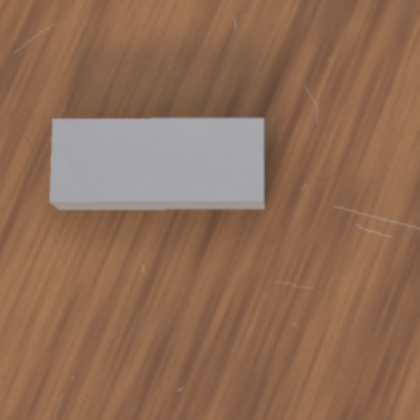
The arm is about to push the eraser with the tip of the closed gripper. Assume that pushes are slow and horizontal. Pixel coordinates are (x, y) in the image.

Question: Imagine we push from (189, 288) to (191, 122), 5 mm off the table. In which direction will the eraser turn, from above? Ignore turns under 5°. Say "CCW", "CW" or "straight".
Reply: CCW
